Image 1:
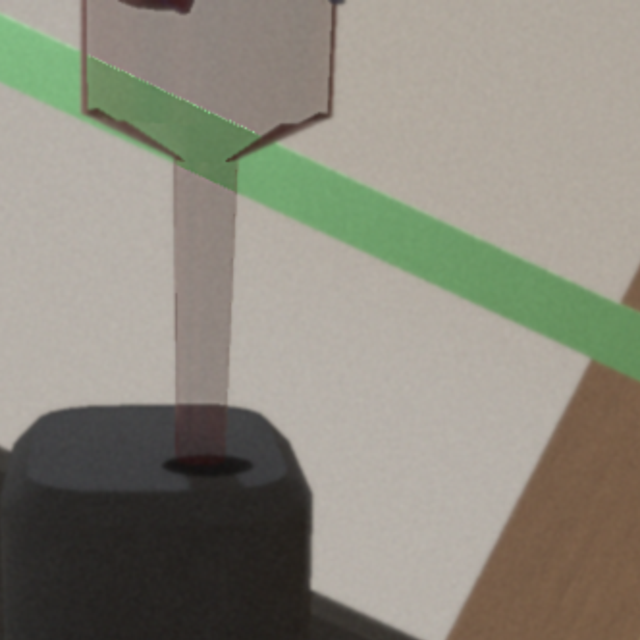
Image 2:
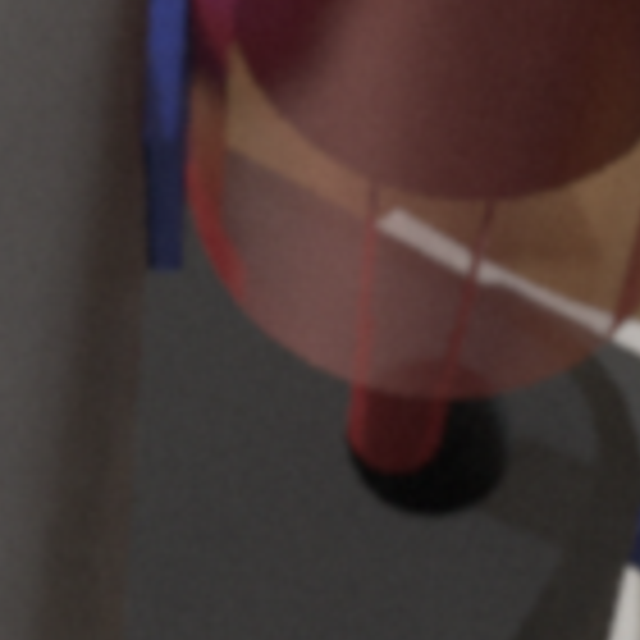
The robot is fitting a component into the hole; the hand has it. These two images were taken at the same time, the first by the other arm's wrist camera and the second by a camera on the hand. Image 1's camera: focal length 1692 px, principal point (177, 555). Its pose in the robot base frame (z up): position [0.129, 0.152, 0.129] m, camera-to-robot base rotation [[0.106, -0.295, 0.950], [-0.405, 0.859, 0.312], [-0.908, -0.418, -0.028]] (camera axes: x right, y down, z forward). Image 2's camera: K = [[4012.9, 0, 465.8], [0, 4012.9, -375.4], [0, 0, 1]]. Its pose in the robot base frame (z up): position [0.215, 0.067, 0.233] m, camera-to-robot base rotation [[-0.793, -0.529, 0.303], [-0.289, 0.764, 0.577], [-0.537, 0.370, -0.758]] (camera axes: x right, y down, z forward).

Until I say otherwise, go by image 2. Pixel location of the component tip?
(394, 427)

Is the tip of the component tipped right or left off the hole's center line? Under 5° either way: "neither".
neither

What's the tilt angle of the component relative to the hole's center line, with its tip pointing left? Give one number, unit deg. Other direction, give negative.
1.9

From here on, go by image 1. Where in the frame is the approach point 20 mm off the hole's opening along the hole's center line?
(208, 183)

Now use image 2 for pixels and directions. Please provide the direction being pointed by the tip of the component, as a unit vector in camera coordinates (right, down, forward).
[-0.08, 0.54, 0.84]

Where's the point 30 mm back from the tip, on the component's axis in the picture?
(450, 88)

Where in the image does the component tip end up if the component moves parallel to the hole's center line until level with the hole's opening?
(394, 429)

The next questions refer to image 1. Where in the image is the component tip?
(200, 458)

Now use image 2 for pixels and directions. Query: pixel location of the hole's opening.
(430, 437)

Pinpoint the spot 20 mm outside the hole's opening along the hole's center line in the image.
(451, 224)

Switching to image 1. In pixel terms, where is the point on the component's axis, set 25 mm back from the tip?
(206, 105)

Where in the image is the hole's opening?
(207, 465)

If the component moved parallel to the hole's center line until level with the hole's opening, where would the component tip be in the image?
(200, 460)

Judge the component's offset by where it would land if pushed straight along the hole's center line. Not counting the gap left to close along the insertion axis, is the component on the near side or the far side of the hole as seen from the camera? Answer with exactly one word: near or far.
far

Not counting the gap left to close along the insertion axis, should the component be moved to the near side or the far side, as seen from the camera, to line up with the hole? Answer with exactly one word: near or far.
near
